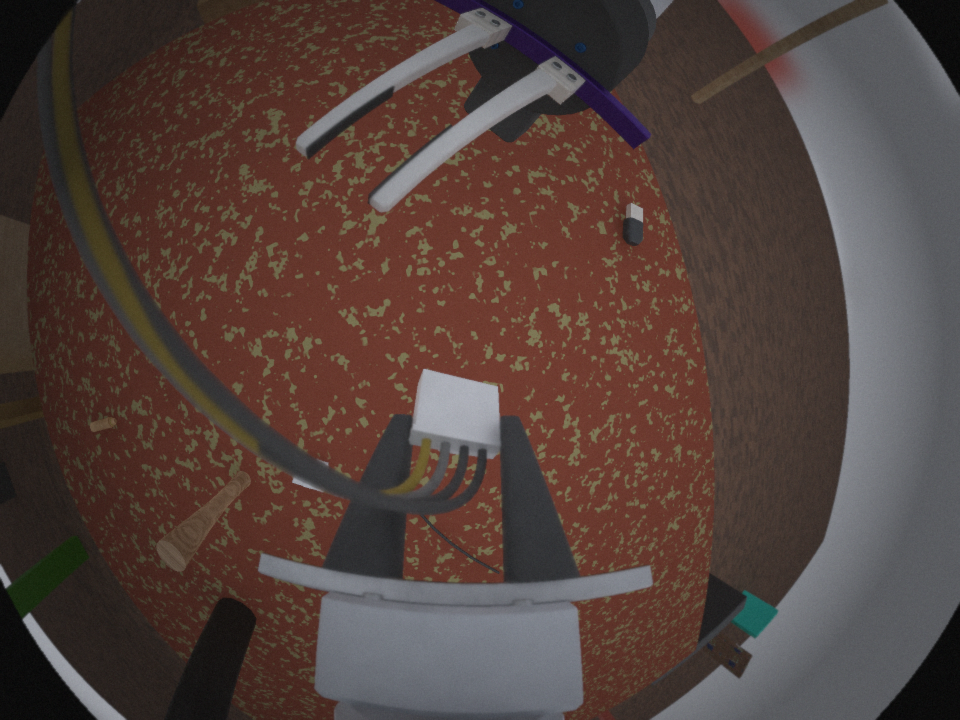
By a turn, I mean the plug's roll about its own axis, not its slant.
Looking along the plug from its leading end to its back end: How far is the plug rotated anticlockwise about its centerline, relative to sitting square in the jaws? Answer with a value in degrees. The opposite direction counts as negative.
+20
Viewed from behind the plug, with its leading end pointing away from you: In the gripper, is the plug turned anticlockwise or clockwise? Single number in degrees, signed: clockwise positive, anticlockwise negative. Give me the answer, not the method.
+20
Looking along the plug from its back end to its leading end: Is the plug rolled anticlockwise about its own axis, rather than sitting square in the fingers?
No
